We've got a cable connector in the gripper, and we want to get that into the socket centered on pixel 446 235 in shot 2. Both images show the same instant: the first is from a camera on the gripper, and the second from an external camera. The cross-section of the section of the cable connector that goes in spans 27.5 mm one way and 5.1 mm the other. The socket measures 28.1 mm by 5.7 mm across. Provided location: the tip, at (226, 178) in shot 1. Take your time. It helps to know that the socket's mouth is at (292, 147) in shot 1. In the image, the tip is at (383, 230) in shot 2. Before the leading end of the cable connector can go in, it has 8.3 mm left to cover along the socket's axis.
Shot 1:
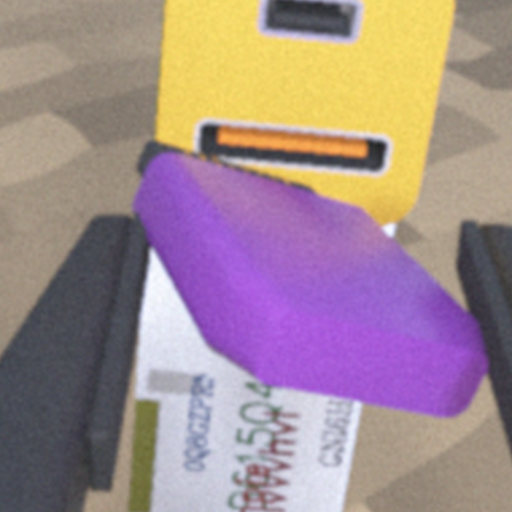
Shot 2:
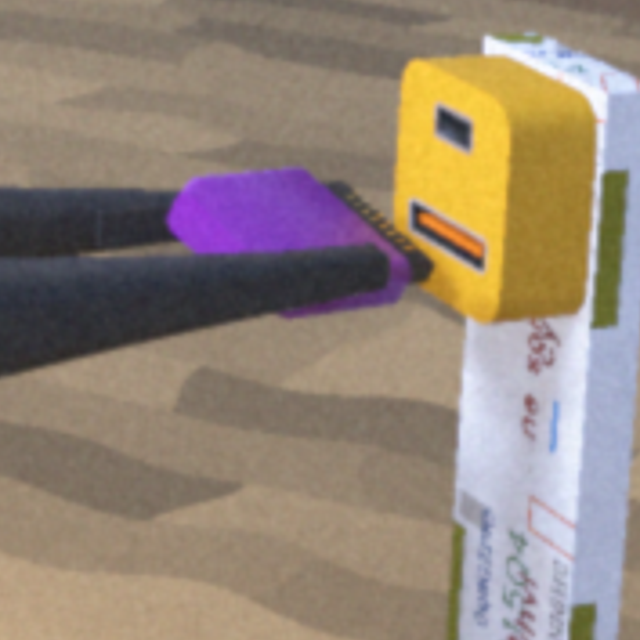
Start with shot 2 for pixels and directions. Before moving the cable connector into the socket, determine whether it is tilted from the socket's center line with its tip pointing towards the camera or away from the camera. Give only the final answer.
Away

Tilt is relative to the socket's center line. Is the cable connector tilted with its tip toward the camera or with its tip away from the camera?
It's tilted 21.6° with its tip away from the camera.

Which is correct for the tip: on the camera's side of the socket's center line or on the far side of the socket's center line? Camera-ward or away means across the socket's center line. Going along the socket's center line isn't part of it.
Far side

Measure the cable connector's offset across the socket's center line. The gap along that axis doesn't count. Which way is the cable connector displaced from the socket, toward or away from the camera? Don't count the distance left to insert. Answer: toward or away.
away

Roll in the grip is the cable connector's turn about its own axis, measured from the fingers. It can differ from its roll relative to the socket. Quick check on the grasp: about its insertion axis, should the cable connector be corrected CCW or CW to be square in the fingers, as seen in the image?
CCW

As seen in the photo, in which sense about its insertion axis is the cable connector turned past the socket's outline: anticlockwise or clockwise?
clockwise

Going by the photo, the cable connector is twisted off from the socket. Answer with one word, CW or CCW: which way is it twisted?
CW
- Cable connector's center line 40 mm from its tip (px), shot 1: (351, 335)
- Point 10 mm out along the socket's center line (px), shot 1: (294, 182)
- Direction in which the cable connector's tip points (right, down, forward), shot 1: [-0.35, -0.31, 0.89]
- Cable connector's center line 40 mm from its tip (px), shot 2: (242, 247)
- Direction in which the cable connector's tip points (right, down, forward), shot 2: [0.75, 0.01, 0.66]
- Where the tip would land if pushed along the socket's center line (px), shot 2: (421, 227)
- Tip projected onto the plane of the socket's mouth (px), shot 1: (228, 150)
